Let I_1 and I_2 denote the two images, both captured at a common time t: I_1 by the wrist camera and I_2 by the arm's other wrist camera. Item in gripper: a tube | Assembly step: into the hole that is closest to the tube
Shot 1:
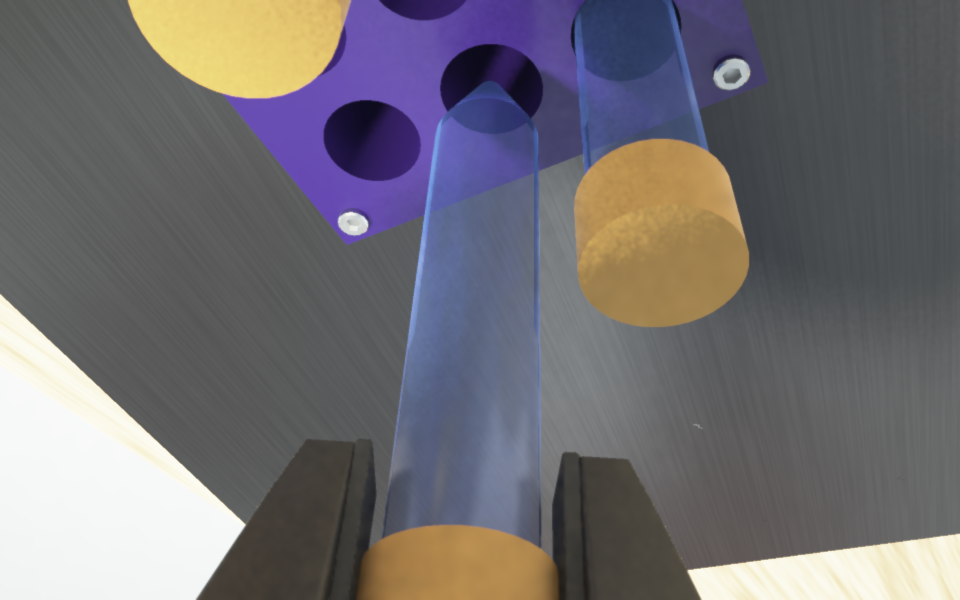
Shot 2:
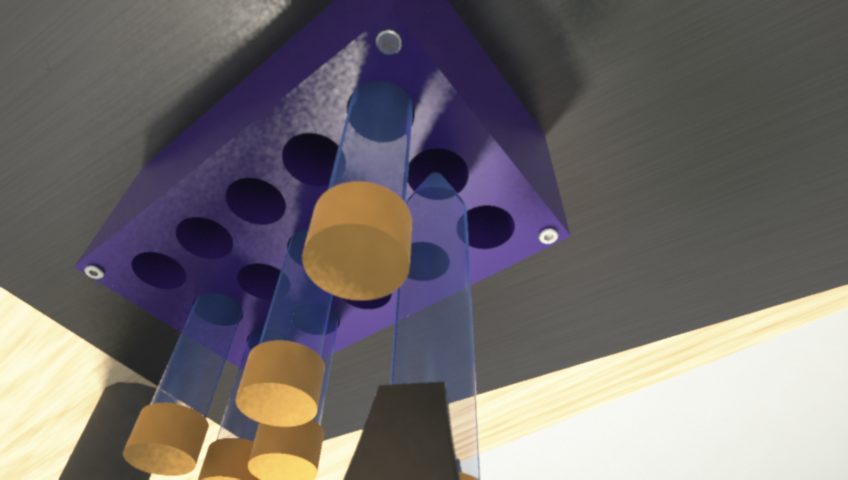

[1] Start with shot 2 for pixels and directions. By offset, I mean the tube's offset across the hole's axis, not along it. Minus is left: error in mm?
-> -0.6 mm
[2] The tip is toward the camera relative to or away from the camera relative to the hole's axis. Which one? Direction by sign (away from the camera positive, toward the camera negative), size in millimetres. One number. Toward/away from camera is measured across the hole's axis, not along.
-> 0.4
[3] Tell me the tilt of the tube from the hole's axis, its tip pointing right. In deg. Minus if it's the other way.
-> -0.1
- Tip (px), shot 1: (489, 91)
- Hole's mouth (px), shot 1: (491, 90)
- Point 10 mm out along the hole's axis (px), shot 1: (489, 121)
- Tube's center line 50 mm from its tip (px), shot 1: (478, 280)
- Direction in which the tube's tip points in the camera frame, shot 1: [0.04, -0.71, 0.70]
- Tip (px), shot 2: (435, 178)
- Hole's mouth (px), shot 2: (437, 175)
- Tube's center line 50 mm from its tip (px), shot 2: (433, 302)
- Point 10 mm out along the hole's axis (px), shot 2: (437, 195)
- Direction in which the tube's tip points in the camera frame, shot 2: [0.02, -0.68, 0.73]
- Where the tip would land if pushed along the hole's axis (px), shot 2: (435, 176)
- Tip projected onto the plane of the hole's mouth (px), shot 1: (490, 87)
